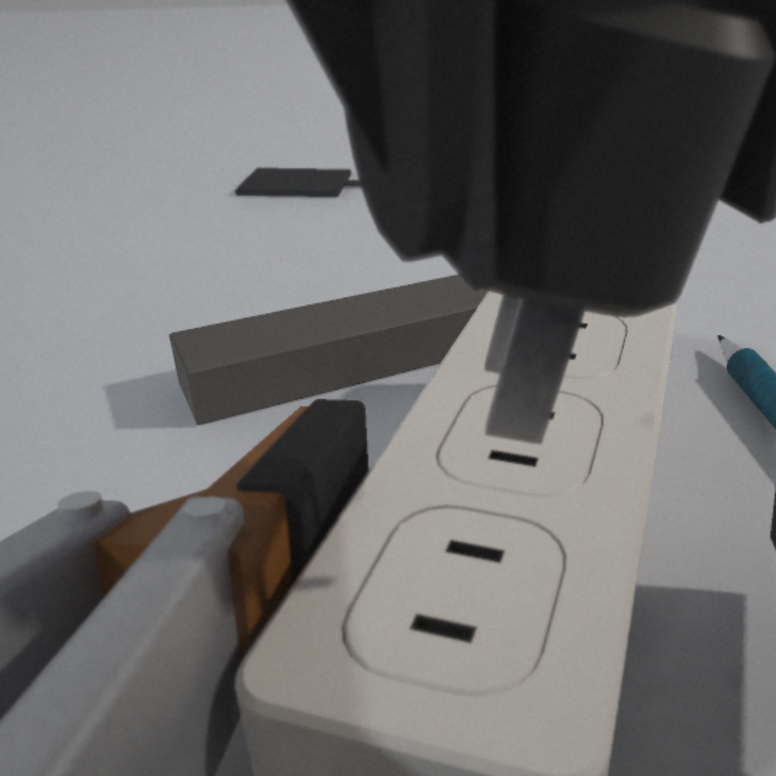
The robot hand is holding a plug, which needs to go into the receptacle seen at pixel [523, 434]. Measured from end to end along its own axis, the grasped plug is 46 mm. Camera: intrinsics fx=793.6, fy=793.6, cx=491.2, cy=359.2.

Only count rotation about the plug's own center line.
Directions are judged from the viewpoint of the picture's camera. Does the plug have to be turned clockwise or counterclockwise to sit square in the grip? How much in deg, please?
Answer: 25° counterclockwise
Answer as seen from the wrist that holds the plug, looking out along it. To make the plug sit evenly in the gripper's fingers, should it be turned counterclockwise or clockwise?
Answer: counterclockwise
